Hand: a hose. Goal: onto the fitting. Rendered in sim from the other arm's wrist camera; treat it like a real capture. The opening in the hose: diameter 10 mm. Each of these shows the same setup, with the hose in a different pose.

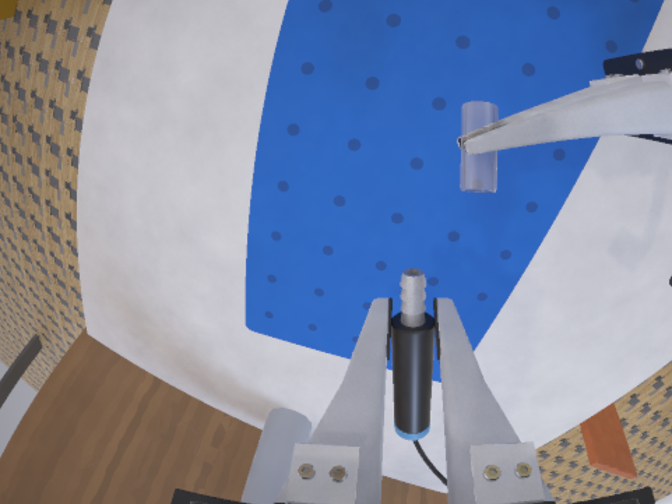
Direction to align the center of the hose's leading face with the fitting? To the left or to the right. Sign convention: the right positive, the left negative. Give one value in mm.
-21

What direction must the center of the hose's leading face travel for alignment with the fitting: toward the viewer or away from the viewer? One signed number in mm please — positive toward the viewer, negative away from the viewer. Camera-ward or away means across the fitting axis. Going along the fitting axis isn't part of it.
8
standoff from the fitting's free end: 29 mm

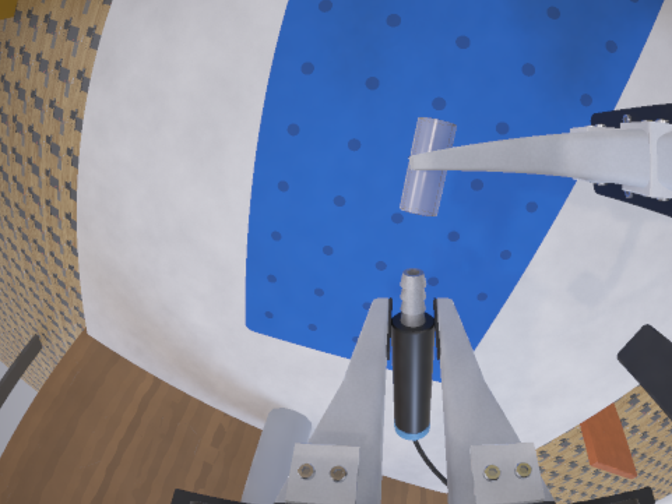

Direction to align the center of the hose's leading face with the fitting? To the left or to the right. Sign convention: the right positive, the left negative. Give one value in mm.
-2

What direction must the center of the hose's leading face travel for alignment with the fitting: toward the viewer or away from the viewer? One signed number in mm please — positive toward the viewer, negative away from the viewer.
0
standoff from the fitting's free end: 22 mm

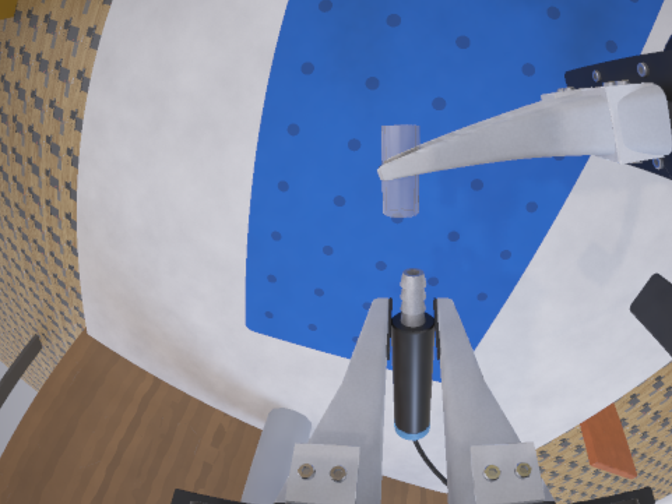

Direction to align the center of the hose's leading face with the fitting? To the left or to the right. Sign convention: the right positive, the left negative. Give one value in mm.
4

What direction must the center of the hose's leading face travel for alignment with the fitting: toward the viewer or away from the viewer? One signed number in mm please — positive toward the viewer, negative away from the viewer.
7
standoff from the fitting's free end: 20 mm

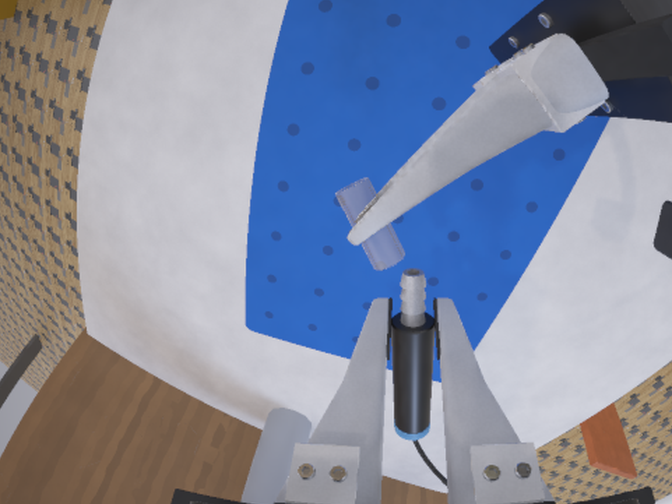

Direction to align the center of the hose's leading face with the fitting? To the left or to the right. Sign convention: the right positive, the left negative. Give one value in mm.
8

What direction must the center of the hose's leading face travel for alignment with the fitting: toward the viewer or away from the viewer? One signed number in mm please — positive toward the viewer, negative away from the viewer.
4
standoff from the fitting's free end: 3 mm

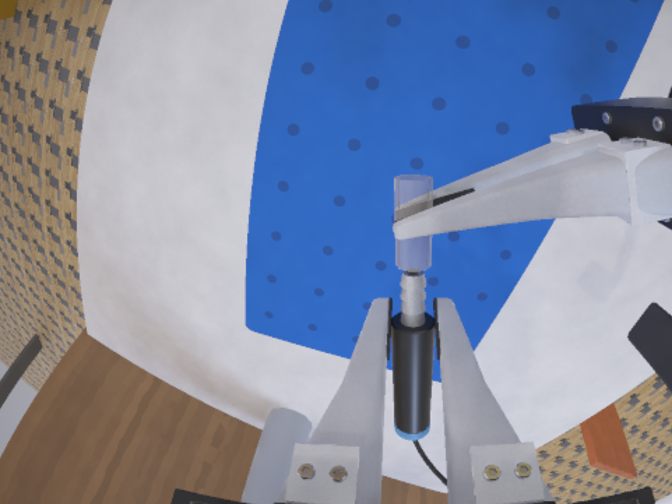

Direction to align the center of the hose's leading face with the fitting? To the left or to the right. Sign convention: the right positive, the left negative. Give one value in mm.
0

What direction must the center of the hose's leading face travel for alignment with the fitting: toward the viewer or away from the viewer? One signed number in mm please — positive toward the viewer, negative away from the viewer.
0
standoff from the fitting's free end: 3 mm
